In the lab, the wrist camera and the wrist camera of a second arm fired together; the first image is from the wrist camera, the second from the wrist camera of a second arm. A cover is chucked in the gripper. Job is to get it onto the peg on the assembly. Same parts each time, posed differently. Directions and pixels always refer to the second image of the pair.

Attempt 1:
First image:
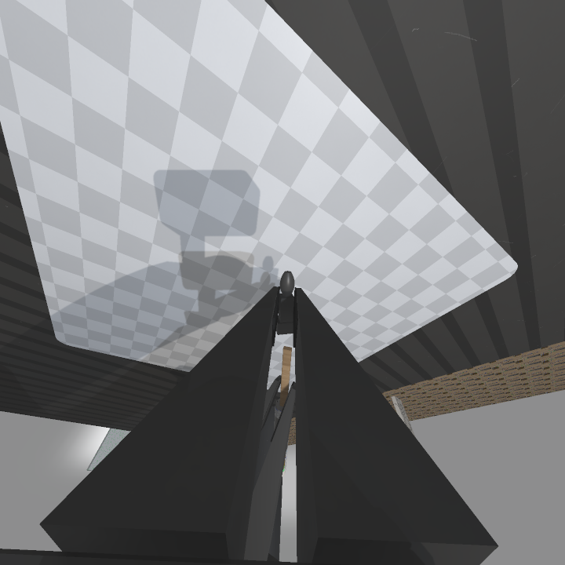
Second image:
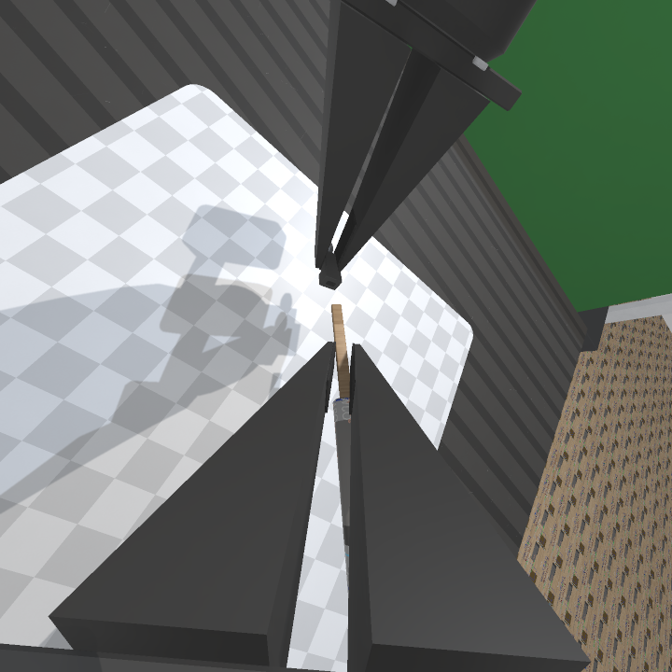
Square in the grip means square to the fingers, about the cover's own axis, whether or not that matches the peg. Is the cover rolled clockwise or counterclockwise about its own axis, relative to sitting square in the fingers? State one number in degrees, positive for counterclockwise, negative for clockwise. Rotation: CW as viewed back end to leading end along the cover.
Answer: 13
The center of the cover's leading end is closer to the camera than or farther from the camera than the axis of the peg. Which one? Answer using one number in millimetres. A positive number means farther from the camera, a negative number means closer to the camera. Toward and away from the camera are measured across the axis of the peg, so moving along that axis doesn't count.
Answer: -2.3
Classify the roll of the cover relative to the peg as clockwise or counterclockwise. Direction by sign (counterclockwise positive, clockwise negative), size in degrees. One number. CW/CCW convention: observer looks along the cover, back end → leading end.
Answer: 24

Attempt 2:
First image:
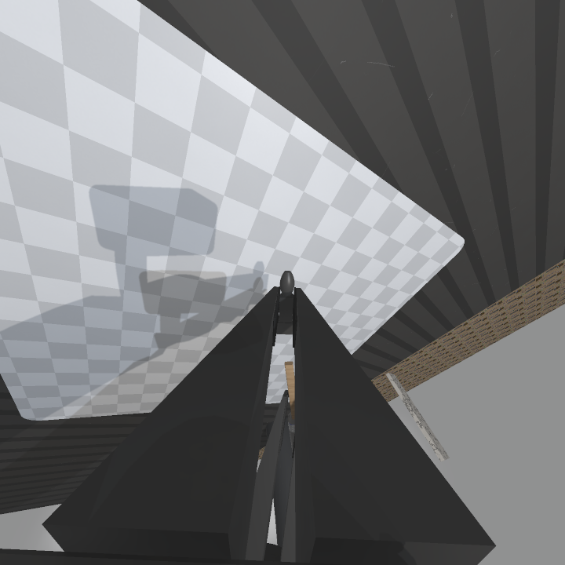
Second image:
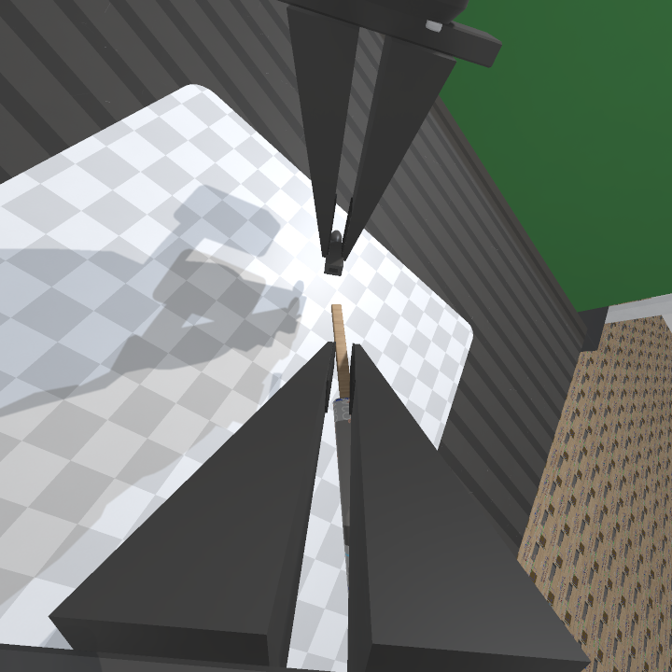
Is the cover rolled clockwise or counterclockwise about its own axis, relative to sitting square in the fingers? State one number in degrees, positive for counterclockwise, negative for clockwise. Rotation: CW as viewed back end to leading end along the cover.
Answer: 0
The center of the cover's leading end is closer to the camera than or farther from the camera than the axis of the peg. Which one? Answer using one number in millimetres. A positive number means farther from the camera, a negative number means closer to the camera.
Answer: -1.1
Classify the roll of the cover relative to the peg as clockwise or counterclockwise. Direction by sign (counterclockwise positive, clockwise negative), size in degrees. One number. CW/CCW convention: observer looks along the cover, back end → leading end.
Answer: 0

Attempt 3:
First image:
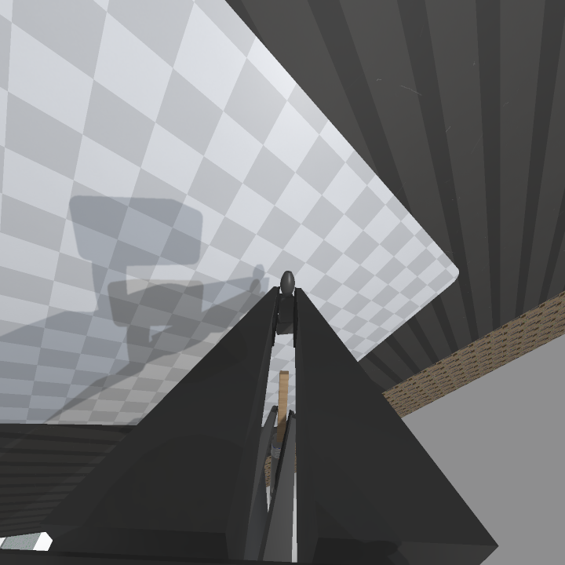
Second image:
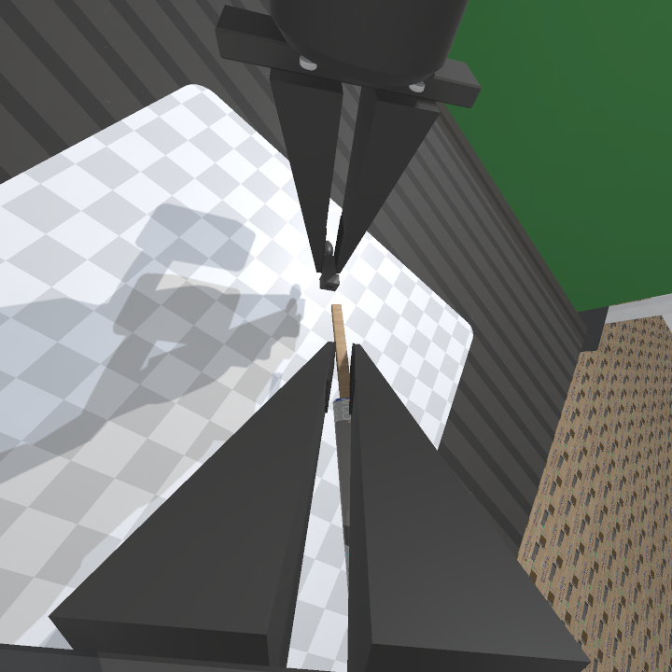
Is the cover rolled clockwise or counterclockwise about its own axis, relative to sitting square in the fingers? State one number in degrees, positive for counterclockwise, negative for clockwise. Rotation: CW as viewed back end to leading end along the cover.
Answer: 14
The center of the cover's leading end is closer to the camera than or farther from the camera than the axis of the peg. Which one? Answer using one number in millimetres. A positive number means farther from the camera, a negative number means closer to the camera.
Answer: 9.9
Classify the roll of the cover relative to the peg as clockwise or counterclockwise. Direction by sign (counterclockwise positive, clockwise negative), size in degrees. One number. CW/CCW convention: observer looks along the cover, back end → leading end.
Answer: 12
